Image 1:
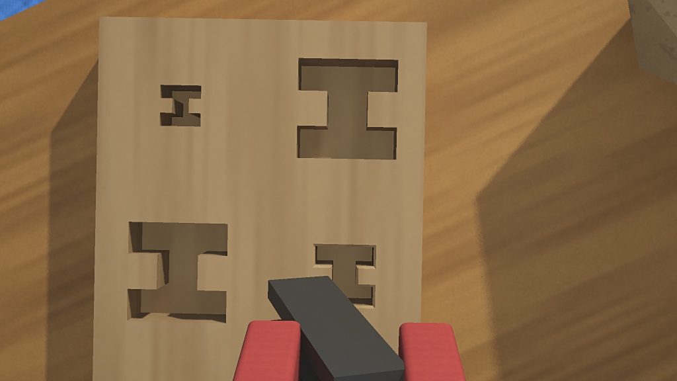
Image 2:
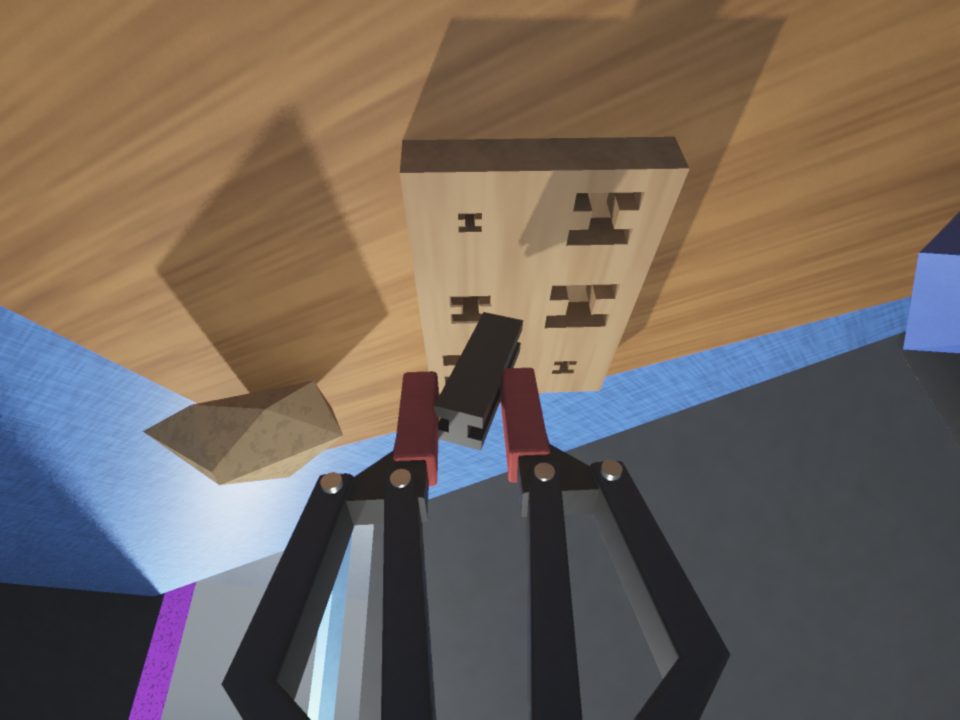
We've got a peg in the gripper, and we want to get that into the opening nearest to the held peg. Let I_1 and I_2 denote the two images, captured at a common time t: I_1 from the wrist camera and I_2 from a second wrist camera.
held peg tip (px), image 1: (297, 306)
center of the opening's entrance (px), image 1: (343, 276)
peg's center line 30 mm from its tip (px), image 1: (343, 372)
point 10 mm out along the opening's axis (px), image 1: (343, 281)
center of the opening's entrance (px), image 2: (471, 310)
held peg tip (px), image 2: (502, 332)
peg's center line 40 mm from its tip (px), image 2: (461, 420)
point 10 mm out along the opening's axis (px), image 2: (472, 333)
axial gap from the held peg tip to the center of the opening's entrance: 13.8 mm
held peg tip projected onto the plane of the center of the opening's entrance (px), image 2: (499, 299)
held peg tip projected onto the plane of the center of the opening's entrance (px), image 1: (301, 297)
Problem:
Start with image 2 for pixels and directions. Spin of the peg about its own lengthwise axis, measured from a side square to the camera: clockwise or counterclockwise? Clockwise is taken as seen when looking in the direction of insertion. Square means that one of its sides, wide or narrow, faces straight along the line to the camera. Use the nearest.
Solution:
counterclockwise
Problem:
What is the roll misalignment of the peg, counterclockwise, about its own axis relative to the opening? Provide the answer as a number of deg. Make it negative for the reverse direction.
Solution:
1
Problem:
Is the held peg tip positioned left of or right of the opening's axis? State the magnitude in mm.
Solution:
right, 9.9 mm
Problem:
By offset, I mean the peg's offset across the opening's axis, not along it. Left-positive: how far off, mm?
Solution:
-9.9 mm
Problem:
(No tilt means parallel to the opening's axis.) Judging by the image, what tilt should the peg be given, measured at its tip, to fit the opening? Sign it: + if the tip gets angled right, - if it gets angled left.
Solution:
-19°
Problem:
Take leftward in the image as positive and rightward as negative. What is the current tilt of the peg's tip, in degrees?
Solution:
-19°
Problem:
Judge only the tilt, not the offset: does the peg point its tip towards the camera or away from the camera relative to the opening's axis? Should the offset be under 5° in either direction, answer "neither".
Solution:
away
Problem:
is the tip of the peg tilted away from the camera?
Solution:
yes
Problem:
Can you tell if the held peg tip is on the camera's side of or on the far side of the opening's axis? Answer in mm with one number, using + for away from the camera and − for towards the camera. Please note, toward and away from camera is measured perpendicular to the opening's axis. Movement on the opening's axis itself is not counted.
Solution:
-4.5
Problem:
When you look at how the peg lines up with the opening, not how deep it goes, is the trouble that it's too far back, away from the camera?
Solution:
No
